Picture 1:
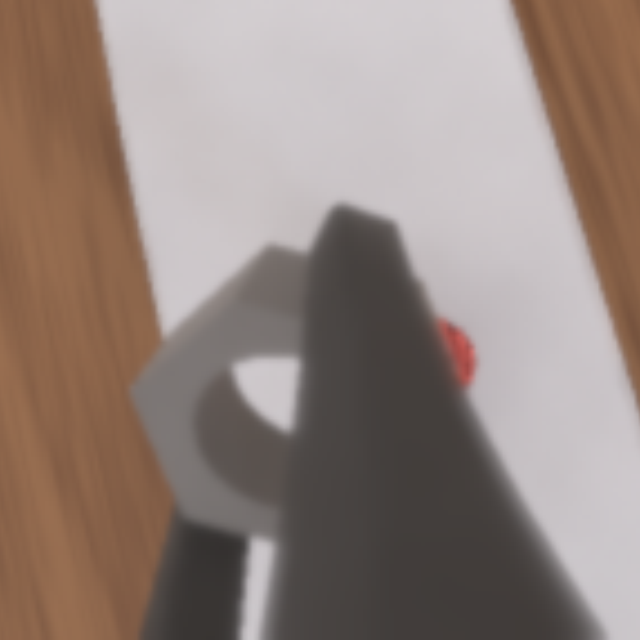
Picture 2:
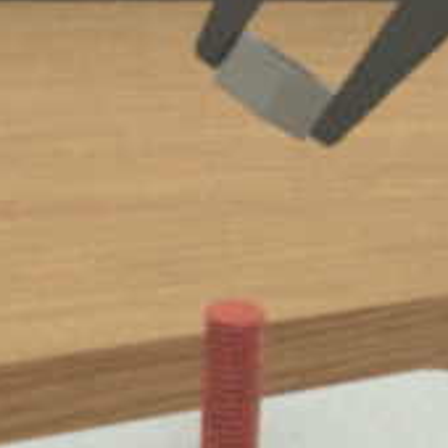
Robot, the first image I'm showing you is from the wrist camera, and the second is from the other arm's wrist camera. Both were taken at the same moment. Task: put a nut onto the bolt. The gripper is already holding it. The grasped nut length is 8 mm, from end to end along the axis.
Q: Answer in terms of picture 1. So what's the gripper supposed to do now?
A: Swing the nut's rear end 4° right and 30° up in the image, pivoting on its leading end. Move the nut 1 mm right and 2 mm up in the image. Then push it straight on.
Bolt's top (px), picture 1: (393, 357)
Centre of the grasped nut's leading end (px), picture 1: (320, 368)
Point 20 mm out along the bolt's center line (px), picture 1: (358, 349)
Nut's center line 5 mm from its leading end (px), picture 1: (302, 407)
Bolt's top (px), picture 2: (235, 310)
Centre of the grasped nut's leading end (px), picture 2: (257, 108)
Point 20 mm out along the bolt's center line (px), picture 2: (242, 188)
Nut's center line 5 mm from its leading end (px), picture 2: (275, 80)
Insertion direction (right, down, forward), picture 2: [-0.07, 0.93, 0.36]
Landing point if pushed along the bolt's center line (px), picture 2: (246, 311)
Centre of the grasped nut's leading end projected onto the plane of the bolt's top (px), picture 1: (387, 377)
